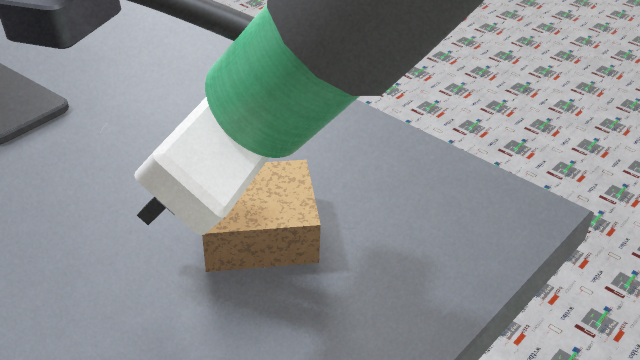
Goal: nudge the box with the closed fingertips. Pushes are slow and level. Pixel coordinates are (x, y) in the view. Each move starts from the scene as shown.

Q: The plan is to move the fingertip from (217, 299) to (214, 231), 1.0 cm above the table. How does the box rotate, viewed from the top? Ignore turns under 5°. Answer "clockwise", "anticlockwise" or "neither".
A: clockwise

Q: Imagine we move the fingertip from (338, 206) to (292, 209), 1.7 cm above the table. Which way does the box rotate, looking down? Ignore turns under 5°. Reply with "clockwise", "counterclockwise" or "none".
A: none

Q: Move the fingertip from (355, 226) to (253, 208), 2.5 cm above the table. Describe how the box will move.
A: It slides, and turns clockwise by about 20° (seen from above).

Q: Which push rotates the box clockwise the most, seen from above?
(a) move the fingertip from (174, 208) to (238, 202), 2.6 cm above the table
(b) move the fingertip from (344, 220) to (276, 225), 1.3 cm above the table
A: (b)

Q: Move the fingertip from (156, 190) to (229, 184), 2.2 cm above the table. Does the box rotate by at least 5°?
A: Yes.

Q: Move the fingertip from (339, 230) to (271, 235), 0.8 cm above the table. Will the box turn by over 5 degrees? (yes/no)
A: yes
